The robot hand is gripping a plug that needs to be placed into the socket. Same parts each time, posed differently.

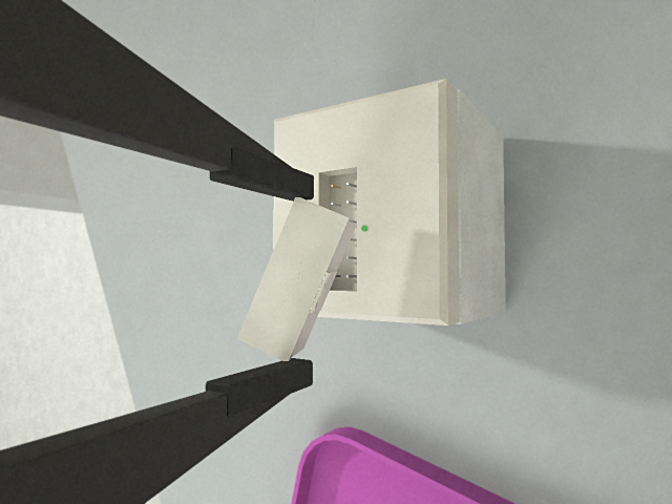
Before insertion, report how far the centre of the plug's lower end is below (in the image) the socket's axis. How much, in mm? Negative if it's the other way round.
15.1

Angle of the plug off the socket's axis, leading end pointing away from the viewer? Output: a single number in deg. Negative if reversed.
22

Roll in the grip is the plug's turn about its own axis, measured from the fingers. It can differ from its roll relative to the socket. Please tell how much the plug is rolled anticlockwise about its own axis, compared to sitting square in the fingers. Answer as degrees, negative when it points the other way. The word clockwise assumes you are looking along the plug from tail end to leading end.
-24

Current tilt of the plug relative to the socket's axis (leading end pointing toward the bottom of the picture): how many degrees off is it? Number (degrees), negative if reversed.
-1

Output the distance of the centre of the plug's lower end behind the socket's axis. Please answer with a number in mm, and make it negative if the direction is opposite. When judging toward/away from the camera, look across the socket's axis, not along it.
-1.6

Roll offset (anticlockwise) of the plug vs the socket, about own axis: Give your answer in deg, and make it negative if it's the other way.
-24

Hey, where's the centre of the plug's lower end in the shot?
(307, 276)

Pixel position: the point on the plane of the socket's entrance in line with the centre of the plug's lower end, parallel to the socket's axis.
(337, 276)

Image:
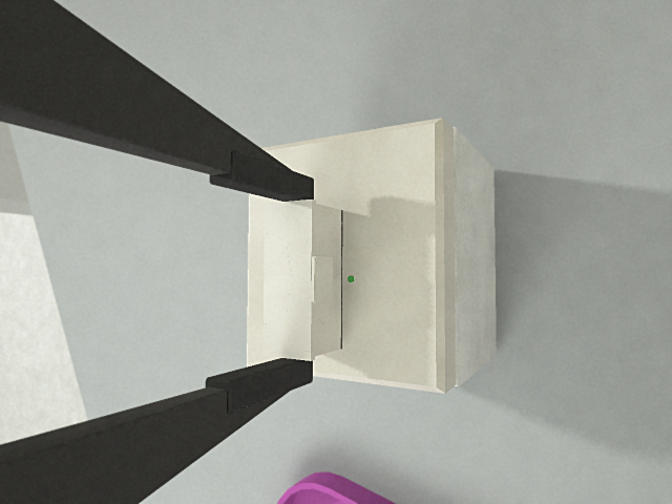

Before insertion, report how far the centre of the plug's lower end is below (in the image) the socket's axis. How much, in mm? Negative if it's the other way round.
0.0

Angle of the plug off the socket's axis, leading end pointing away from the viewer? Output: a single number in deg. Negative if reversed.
0

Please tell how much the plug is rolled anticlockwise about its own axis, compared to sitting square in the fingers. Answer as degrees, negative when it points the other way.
0

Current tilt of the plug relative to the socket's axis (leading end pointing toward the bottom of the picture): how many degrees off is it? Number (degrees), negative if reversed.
0

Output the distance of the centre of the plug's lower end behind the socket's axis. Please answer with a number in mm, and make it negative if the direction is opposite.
0.0

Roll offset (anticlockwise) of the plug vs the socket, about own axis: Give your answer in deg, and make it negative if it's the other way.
0

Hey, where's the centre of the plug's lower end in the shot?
(319, 278)

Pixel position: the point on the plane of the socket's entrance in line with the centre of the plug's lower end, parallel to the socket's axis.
(320, 278)

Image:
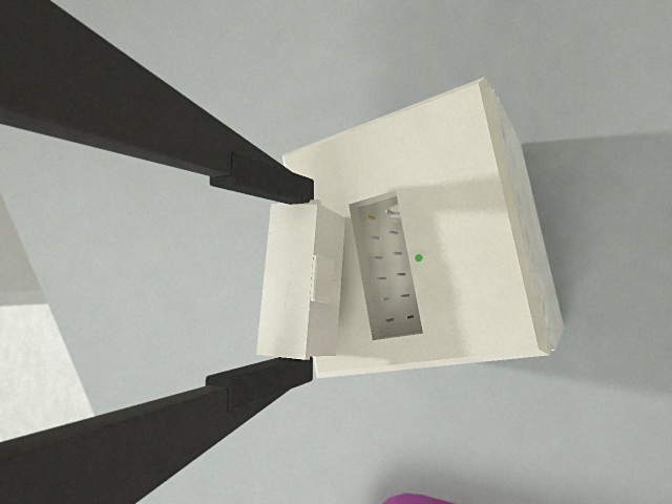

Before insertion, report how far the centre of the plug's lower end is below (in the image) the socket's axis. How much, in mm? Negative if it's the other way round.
5.6

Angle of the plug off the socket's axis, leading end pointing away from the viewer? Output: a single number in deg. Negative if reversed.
0

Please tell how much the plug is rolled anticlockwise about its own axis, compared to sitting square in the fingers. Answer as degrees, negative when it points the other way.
0

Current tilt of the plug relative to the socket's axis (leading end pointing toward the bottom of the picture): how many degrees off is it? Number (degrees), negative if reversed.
8

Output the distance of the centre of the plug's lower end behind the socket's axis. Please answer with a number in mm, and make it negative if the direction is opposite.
19.0

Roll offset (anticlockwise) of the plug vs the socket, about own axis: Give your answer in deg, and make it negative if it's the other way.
-11

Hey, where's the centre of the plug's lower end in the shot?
(319, 285)

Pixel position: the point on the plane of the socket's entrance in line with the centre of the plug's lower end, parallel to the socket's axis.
(324, 284)

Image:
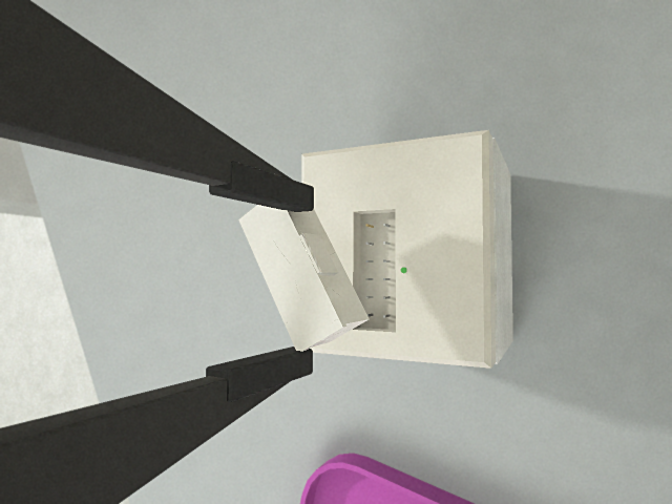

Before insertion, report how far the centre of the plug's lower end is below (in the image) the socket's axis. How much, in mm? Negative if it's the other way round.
0.6

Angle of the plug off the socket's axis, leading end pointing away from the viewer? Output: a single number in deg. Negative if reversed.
-4

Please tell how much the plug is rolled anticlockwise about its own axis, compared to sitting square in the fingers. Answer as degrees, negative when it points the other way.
30

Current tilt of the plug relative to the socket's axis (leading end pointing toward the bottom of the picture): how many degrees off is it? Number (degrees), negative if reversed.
0

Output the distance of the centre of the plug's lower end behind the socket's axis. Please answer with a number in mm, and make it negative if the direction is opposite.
8.3

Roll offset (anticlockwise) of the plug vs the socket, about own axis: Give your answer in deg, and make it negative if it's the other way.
30

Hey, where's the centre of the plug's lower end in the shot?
(319, 270)

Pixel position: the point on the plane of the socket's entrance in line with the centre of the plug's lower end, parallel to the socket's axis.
(350, 271)

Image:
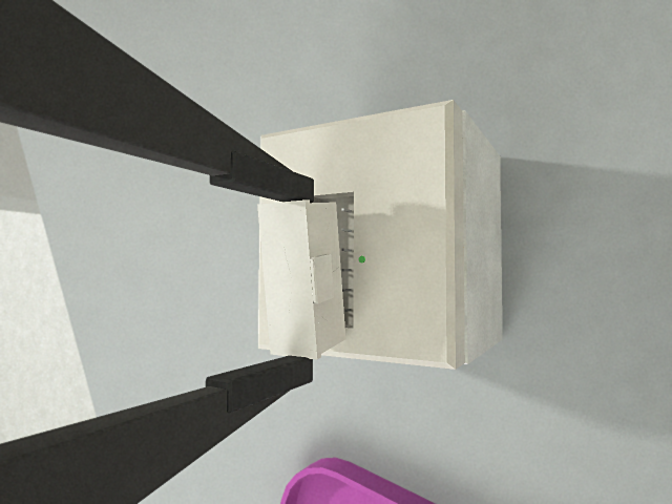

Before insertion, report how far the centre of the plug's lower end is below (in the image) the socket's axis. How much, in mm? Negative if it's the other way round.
3.5

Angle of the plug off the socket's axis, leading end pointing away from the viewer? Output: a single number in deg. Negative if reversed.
0

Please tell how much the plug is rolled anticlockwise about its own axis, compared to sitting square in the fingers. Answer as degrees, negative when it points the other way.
0

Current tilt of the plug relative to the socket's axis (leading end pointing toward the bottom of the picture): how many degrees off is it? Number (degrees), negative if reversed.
-9

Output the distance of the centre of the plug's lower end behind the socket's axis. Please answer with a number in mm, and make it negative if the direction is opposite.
1.6

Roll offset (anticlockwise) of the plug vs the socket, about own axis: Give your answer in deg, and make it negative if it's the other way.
0

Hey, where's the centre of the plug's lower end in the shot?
(319, 271)

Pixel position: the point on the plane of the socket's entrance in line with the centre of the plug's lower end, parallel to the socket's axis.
(326, 271)
